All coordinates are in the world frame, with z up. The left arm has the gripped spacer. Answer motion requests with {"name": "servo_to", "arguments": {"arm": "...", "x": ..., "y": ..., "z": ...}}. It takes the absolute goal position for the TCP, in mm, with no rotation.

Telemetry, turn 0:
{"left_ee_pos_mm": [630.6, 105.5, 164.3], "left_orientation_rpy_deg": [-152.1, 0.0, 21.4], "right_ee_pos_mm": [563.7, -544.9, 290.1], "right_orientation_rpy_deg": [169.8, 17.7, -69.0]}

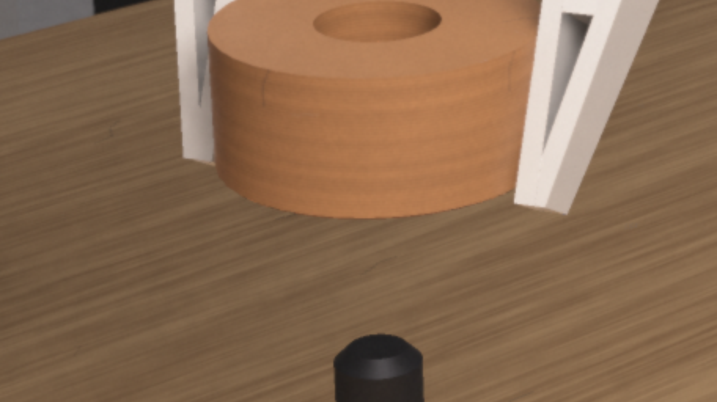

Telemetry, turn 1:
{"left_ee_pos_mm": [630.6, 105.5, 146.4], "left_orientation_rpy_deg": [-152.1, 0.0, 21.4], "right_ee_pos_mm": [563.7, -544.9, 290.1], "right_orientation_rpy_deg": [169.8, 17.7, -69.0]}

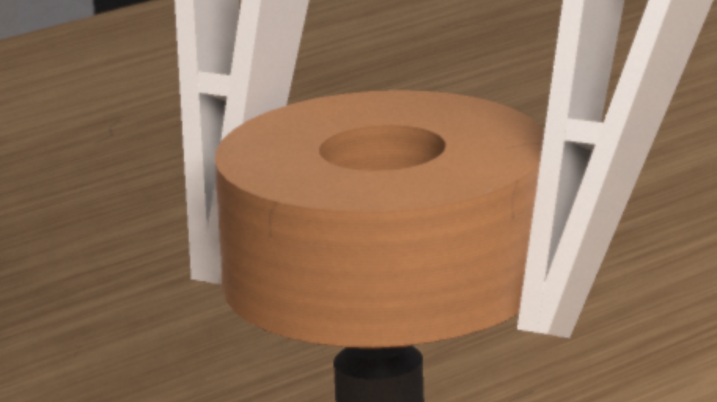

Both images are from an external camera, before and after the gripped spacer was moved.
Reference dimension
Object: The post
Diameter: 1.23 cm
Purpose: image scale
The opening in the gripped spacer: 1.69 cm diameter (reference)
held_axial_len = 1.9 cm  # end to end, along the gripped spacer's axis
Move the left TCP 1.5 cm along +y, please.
{"name": "servo_to", "arguments": {"arm": "left", "x": 630.6, "y": 120.5, "z": 146.4}}
